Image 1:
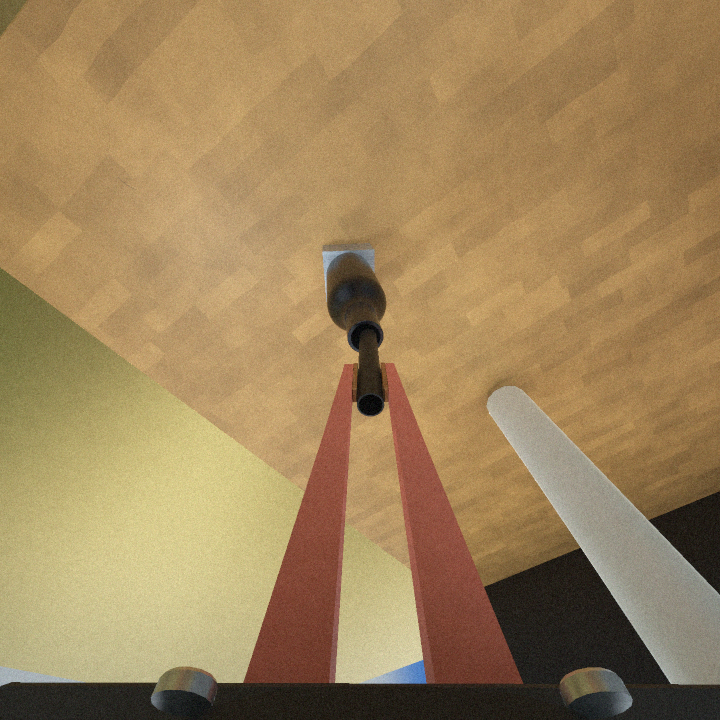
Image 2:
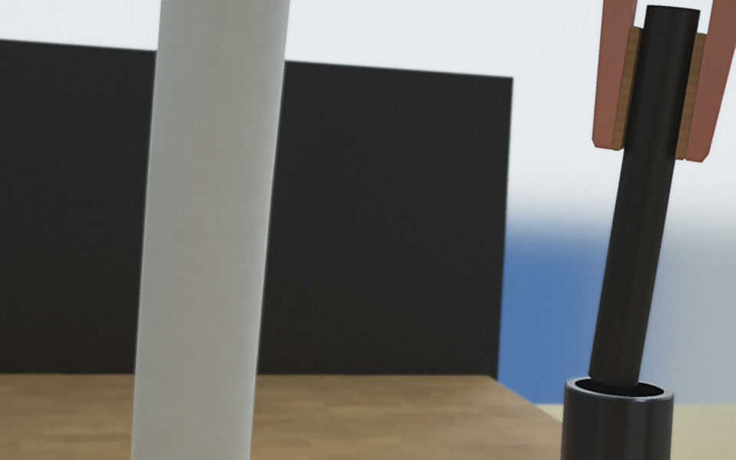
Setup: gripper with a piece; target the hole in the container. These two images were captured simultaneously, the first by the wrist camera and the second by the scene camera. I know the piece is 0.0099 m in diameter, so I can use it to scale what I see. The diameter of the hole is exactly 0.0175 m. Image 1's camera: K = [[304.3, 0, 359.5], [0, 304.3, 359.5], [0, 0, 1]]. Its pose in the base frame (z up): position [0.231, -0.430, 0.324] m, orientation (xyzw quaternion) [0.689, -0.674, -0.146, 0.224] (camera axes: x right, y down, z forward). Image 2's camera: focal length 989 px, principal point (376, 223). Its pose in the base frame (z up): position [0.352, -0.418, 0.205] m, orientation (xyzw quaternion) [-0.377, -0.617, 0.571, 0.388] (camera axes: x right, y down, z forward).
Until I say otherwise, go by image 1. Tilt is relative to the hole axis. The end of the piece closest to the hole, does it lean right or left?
It leans right.
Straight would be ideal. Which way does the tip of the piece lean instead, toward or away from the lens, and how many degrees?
Away from the lens, 8°
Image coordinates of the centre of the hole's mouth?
(365, 337)
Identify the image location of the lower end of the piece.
(368, 337)
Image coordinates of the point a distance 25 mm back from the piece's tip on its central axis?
(368, 354)
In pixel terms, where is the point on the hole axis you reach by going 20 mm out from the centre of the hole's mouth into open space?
(370, 354)
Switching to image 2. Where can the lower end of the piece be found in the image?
(612, 378)
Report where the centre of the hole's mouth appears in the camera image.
(618, 387)
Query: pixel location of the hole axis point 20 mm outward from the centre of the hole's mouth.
(624, 287)
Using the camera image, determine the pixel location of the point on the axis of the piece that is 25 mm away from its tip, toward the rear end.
(632, 256)
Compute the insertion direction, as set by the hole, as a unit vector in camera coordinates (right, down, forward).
[-0.05, 1.00, 0.05]
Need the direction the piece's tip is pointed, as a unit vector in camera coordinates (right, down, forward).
[-0.11, 0.98, 0.19]
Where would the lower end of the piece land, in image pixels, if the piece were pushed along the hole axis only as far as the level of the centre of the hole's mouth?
(612, 387)
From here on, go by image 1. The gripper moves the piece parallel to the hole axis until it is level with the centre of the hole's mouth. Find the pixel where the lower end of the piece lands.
(367, 335)
